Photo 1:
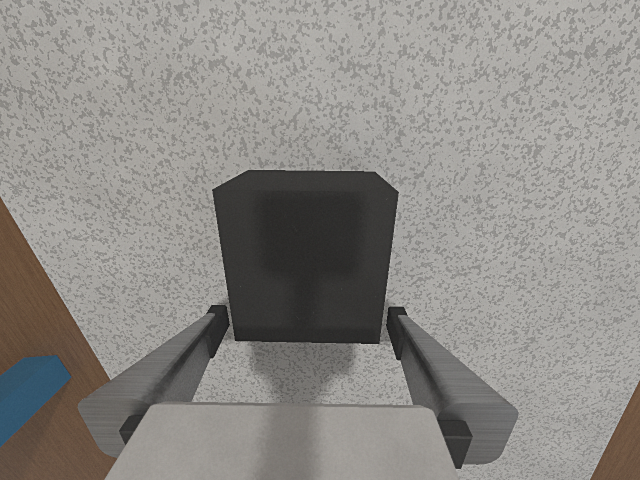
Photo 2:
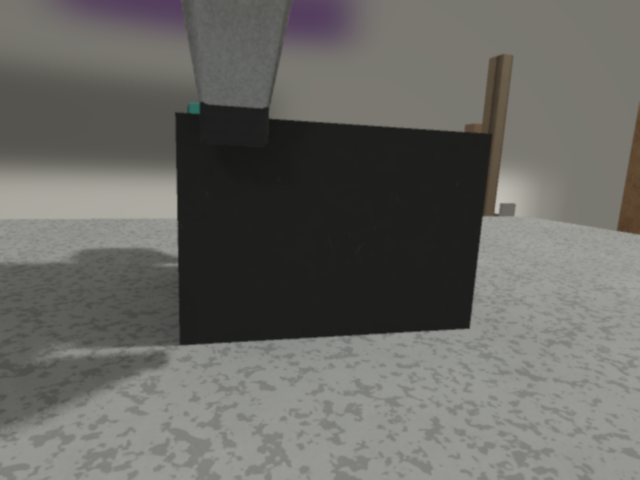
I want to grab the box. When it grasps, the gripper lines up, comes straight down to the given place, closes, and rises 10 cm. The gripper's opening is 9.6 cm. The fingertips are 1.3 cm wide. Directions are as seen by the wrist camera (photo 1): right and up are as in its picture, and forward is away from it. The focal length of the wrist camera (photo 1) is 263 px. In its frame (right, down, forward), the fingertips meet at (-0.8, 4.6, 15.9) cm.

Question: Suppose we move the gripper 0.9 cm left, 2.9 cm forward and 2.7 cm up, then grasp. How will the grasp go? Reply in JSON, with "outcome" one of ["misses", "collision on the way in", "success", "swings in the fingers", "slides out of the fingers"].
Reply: {"outcome": "collision on the way in"}

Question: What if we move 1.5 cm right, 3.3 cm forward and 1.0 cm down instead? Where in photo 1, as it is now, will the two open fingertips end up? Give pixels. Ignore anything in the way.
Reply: (263, 315) and (395, 316)

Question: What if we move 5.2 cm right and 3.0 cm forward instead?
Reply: (314, 303) and (447, 304)
